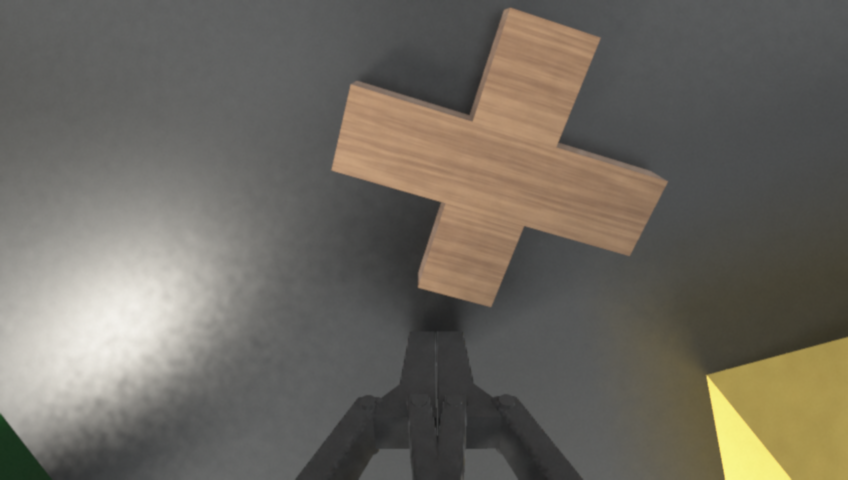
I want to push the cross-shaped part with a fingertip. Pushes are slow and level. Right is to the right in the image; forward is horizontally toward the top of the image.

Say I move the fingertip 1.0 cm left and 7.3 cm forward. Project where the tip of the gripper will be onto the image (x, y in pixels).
(406, 147)

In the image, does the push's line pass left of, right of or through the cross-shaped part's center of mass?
Left of it

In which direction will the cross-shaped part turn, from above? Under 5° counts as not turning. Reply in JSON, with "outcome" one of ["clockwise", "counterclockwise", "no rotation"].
{"outcome": "clockwise"}
